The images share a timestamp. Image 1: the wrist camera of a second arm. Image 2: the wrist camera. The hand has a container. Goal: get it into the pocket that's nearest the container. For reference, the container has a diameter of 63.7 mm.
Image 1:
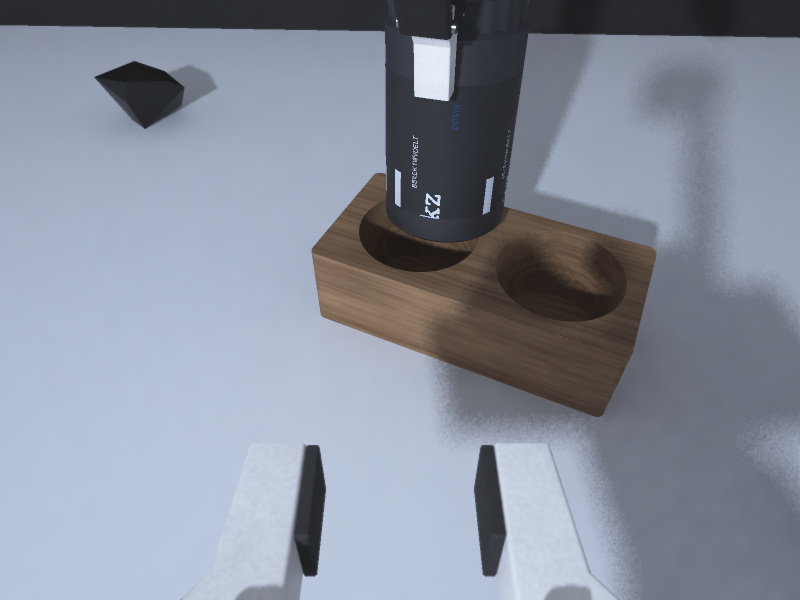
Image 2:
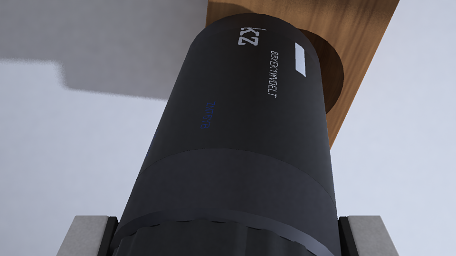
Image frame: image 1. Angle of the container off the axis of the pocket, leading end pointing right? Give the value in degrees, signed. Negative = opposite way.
0.0
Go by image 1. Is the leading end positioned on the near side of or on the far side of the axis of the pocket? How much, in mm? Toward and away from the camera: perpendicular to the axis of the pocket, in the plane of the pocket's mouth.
far side, 11.5 mm
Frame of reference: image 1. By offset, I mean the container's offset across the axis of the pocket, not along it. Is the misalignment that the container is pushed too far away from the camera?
Yes
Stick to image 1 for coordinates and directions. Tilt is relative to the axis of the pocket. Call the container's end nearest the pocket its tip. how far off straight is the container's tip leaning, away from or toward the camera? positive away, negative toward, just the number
-7.5°
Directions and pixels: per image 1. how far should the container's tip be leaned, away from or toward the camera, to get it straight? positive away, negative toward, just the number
+7.5°
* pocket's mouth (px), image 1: (418, 230)
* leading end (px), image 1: (443, 212)
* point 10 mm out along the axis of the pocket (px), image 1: (419, 215)
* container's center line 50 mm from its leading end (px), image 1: (449, 124)
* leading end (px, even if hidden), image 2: (251, 74)
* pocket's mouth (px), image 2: (278, 87)
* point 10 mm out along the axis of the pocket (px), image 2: (280, 99)
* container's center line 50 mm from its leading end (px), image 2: (241, 149)
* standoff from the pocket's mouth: 4.1 mm
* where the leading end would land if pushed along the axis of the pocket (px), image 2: (251, 70)
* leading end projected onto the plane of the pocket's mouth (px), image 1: (443, 217)
